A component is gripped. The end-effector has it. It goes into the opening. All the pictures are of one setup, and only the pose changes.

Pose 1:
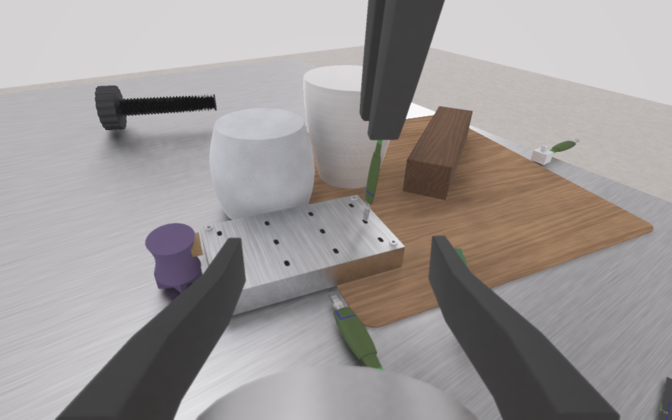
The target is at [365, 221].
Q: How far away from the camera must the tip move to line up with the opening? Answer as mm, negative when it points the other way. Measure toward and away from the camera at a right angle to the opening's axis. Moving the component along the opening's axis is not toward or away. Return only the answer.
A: +4

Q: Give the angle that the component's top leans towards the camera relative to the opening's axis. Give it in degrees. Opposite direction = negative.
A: -3
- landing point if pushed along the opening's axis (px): [364, 224]

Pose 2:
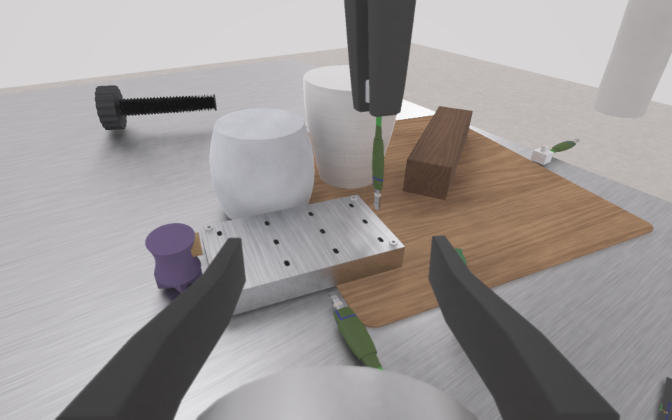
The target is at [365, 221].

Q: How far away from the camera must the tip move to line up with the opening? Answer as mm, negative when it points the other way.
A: +3

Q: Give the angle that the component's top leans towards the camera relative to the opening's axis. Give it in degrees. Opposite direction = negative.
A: -9
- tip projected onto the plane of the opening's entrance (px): [375, 224]

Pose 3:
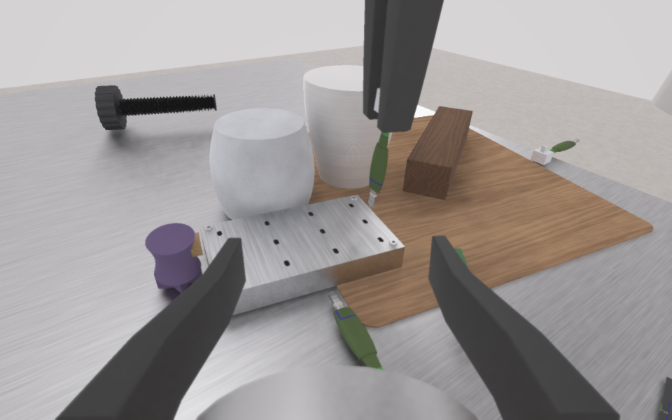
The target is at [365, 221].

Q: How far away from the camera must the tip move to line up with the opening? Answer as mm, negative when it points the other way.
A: -2

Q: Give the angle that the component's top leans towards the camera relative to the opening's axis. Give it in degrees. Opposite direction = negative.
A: +8
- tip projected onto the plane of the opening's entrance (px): [369, 220]

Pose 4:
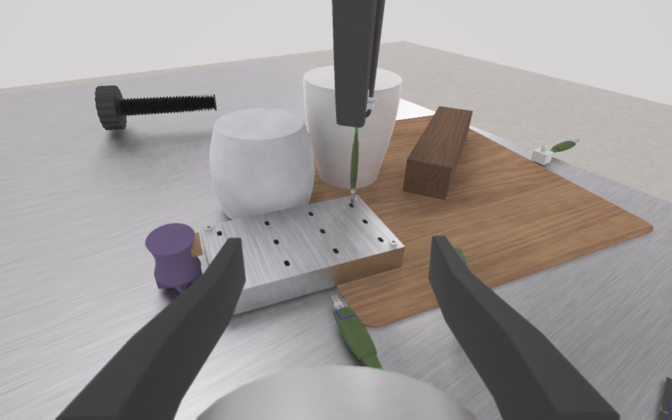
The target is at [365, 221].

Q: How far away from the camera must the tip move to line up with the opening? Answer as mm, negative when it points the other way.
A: -24

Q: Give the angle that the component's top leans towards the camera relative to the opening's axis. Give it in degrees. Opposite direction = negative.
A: 0
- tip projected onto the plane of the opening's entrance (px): [352, 202]

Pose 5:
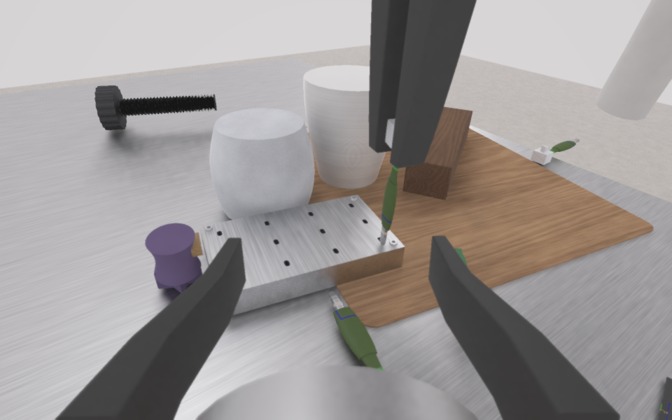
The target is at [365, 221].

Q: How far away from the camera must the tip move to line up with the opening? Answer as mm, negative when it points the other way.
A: +24

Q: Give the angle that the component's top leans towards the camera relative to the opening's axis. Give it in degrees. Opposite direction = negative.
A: +3
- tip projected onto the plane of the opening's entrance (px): [382, 244]

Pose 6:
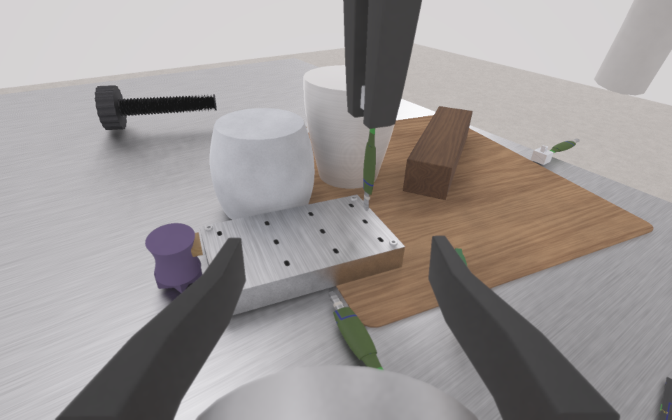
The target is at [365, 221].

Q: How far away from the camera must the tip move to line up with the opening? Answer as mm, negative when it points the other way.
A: 0

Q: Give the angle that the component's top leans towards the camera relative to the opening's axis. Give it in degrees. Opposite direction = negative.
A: 0
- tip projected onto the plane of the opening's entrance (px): [365, 221]

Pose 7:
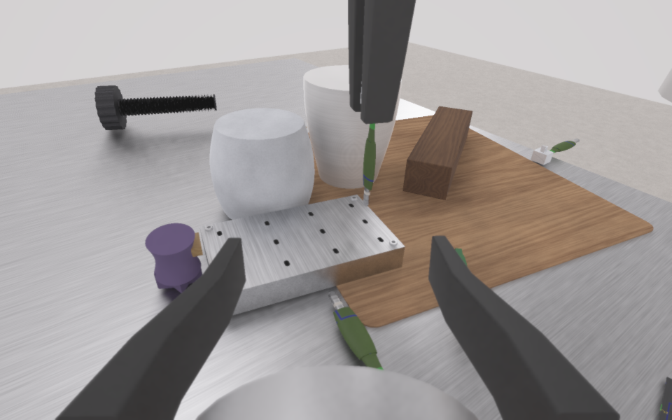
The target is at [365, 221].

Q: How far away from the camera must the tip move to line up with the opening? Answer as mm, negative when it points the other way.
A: -3

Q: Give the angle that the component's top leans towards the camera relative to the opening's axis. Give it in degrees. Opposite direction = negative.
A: 0
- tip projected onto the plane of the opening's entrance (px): [364, 219]
